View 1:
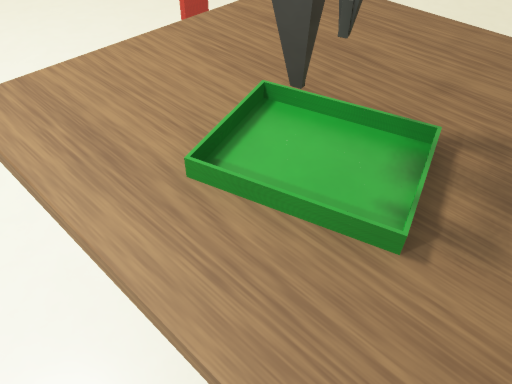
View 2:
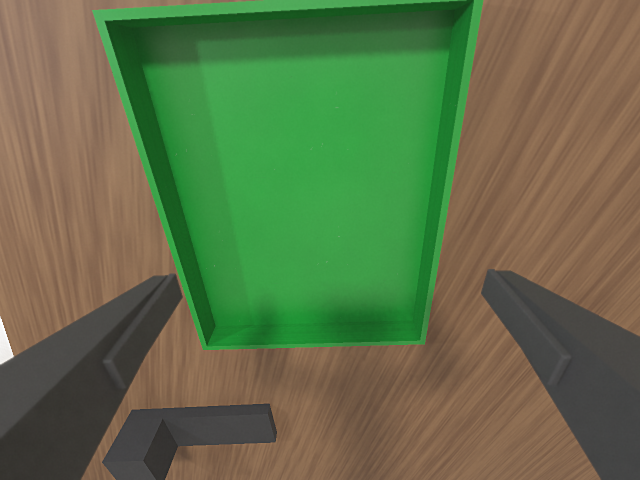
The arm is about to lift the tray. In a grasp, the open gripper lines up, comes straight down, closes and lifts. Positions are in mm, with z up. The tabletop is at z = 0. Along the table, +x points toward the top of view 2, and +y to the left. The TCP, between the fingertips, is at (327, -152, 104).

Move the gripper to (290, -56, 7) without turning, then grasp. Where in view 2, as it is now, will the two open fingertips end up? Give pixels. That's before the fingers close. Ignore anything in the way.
(111, 243) and (263, 240)

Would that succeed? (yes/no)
yes

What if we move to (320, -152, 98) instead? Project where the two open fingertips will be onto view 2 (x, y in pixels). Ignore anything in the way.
(190, 291) and (470, 288)

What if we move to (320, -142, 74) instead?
(188, 258) and (423, 255)

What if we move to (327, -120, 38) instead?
(171, 211) and (367, 208)

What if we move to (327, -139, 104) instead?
(142, 284) and (445, 280)
